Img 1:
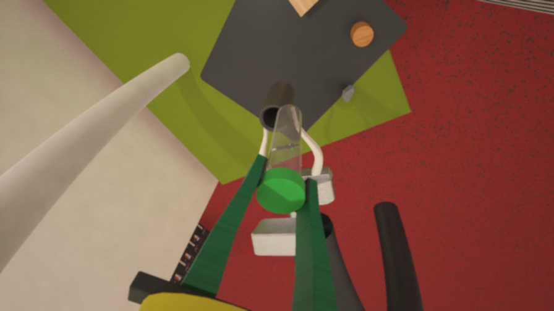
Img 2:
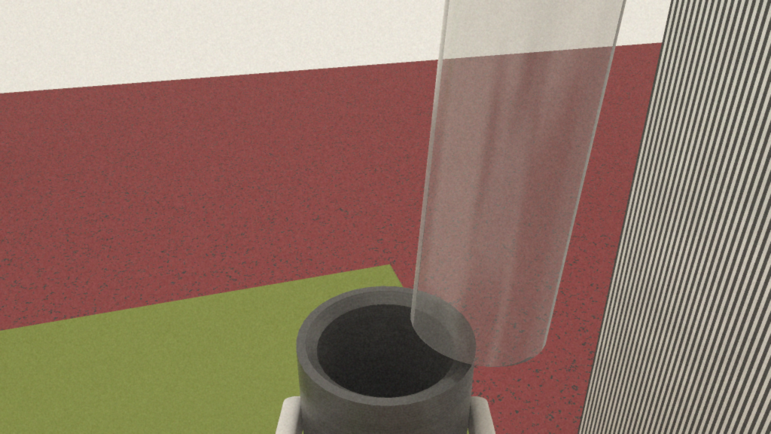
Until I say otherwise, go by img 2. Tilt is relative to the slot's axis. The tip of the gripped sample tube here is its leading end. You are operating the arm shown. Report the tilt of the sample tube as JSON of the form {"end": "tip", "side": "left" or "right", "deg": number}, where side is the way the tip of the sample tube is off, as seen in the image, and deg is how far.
{"end": "tip", "side": "left", "deg": 3}
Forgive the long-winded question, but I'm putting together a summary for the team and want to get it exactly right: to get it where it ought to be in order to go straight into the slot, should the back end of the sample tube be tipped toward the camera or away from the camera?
Toward
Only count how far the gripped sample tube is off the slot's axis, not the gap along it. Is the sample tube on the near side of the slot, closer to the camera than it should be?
No
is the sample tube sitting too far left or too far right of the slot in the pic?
too far right
